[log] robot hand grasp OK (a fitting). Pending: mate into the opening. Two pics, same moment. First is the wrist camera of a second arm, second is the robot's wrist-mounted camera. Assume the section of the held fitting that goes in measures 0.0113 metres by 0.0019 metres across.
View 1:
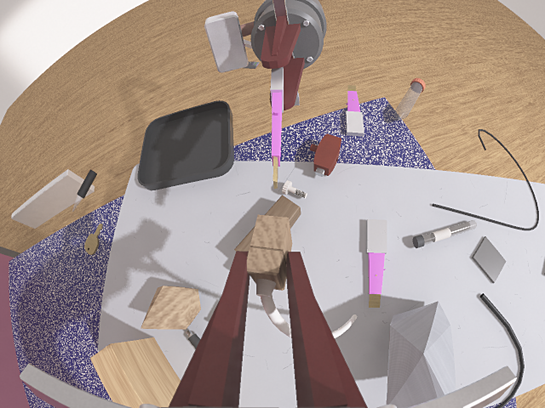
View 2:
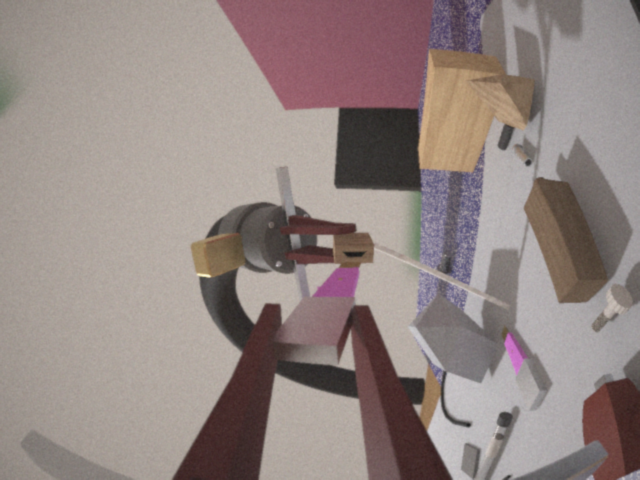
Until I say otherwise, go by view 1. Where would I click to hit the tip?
(275, 185)

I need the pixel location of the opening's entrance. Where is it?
(276, 230)

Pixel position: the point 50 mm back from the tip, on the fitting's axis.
(277, 105)

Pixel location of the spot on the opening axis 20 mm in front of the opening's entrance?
(283, 193)

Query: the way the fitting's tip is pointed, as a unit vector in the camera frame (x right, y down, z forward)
[-0.02, 0.95, -0.31]

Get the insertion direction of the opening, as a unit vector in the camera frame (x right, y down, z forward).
[-0.18, 0.83, -0.53]

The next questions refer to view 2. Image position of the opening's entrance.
(354, 254)

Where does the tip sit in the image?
(351, 263)

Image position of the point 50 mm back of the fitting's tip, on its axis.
(331, 302)

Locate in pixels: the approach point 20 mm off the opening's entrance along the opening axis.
(358, 268)

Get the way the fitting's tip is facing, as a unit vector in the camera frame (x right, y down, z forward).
[0.26, -0.23, 0.94]

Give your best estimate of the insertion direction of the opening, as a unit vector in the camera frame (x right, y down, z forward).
[-0.01, -0.36, 0.93]

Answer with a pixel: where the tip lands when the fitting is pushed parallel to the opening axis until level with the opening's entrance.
(348, 248)

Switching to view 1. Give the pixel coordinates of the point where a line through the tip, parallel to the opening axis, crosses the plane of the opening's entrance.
(266, 225)

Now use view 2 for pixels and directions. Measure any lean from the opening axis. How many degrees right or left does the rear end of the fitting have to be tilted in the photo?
13° right.

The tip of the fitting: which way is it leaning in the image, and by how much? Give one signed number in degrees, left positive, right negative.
-13°

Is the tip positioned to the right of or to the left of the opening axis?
Left

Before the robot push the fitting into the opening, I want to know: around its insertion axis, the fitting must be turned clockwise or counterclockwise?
Clockwise

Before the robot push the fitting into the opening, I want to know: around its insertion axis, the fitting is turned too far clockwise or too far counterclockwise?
Too far counterclockwise

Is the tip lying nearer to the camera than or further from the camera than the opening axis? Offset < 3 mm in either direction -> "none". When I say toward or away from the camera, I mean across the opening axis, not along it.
Nearer

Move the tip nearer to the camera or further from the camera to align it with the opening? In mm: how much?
Further, 4.9 mm

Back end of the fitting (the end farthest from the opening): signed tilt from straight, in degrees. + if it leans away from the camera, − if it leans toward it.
-11°

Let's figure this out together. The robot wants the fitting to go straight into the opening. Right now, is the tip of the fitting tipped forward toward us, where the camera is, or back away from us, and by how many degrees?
Back away from us, 11 degrees.

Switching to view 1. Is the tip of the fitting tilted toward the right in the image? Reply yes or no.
yes
